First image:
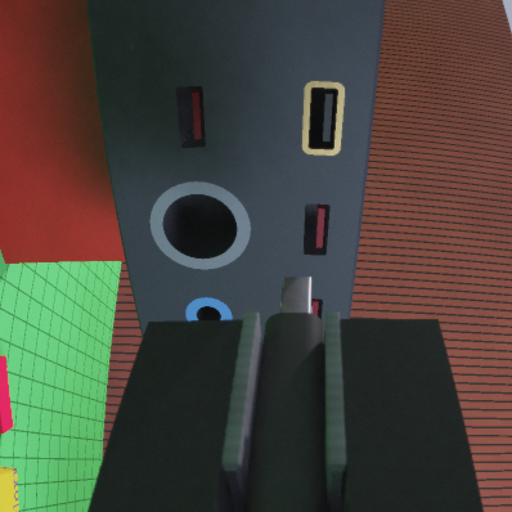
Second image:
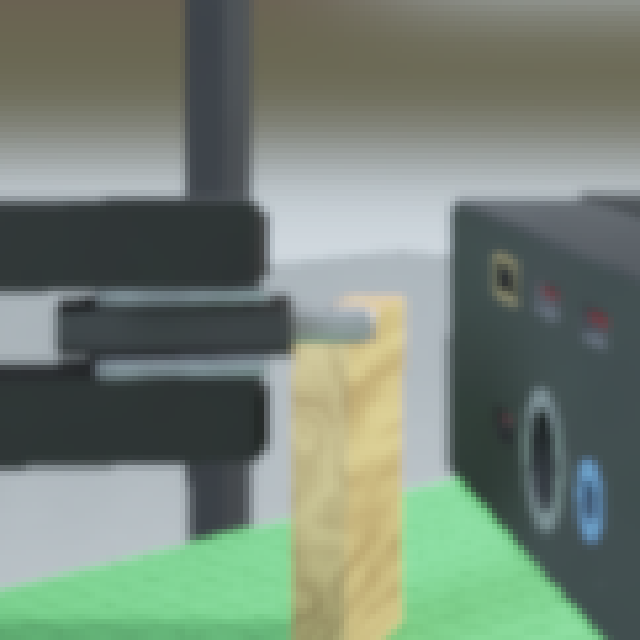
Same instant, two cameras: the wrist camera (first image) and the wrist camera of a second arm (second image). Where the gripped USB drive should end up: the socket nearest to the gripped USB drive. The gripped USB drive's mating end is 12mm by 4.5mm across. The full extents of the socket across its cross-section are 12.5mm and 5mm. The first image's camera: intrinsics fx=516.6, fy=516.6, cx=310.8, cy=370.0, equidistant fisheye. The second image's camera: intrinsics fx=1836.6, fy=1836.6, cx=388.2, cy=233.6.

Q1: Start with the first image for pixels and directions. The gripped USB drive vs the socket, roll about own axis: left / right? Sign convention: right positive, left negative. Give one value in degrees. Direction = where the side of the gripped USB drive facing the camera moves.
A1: -3

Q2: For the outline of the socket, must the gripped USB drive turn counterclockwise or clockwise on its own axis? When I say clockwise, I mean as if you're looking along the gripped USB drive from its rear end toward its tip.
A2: clockwise

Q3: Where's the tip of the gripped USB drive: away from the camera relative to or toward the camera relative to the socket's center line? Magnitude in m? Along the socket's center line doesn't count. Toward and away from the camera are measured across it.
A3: toward, 0.0009 m

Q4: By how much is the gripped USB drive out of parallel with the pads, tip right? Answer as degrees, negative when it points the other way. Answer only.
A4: 0

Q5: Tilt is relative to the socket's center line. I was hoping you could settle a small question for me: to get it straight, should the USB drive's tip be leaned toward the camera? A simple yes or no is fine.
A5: Yes

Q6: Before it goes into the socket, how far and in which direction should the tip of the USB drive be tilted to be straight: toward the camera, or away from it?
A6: 4° toward the camera

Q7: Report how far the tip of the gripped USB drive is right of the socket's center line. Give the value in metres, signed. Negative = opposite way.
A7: -0.0030

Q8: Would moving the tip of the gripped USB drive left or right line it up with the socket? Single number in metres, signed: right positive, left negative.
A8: 0.0030
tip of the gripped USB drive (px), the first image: x=298, y=306
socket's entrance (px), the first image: x=316, y=230
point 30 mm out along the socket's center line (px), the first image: x=315, y=324
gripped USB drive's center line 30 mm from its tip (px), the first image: x=291, y=448
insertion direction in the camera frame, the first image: [0.01, -0.72, 0.69]
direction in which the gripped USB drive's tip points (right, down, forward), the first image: [0.01, -0.67, 0.74]
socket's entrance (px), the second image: x=545, y=300
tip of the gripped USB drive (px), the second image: x=370, y=323
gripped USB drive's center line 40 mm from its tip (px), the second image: x=98, y=326
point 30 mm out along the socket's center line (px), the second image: x=349, y=304
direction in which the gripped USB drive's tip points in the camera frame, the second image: [0.99, -0.01, 0.12]
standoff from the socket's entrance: 0.0266 m
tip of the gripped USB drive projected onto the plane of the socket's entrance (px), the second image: x=544, y=319
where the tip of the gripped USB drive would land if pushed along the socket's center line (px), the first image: x=301, y=226

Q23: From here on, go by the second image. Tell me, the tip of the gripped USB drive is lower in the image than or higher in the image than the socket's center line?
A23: lower

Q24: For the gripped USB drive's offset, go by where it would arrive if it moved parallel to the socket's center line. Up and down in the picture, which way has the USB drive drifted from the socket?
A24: Down
